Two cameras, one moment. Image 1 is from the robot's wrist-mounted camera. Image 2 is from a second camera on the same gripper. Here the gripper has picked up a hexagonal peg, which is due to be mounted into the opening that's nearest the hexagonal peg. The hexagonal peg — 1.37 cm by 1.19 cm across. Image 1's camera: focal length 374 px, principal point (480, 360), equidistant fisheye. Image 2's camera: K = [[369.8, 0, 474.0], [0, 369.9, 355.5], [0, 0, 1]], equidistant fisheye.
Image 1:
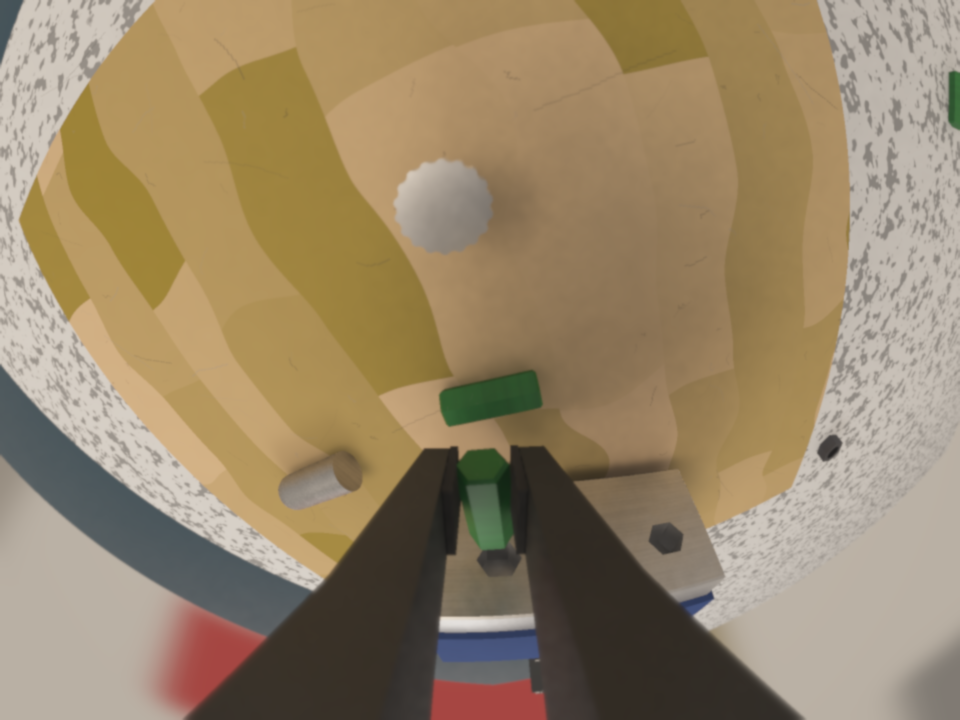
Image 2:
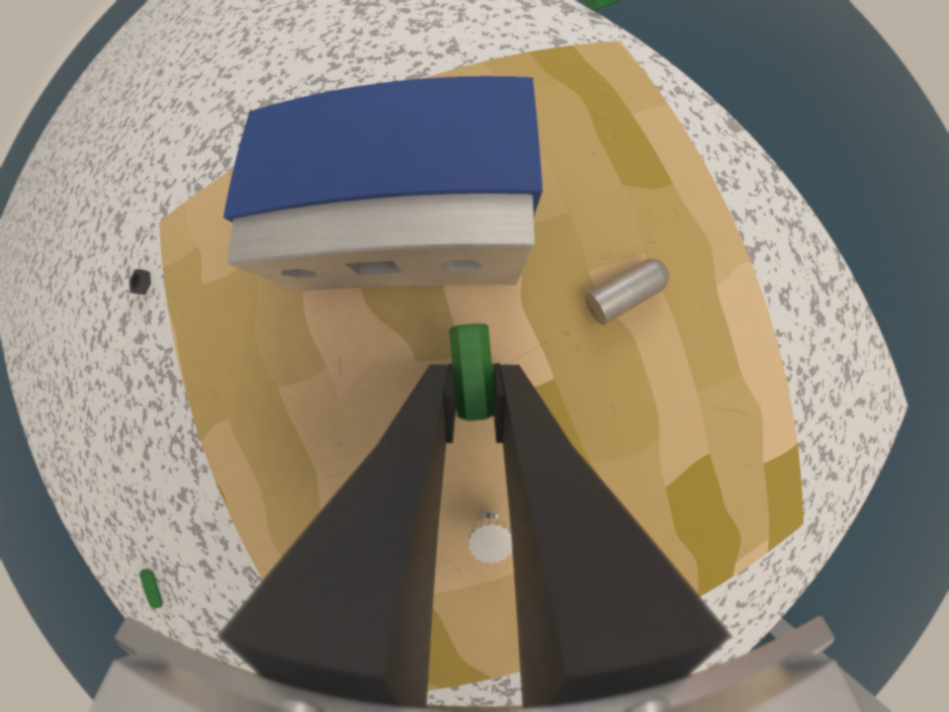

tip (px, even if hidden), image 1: (492, 534)
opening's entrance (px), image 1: (499, 559)
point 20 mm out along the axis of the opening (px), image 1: (500, 531)
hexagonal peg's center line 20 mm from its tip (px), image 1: (485, 494)
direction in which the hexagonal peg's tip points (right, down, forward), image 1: [0.11, 0.85, 0.51]
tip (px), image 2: (468, 324)
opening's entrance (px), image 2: (461, 265)
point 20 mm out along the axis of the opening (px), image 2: (461, 321)
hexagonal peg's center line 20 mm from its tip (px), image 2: (473, 382)
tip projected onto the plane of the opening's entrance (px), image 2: (468, 264)
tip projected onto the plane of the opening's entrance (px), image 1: (492, 563)

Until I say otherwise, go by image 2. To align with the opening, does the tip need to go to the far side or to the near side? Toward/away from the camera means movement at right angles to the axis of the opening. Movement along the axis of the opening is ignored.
far side

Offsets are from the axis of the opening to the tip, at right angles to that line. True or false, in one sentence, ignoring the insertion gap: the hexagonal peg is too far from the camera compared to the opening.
False, it is not too far from the camera.

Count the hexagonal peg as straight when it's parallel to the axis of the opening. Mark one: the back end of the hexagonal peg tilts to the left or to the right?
right

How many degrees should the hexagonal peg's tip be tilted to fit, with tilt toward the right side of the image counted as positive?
5.4°

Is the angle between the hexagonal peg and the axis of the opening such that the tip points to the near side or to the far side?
near side

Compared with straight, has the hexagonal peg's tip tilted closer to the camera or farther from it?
Closer to the camera.

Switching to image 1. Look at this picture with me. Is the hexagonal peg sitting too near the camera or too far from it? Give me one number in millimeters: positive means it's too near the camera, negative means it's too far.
+2 mm
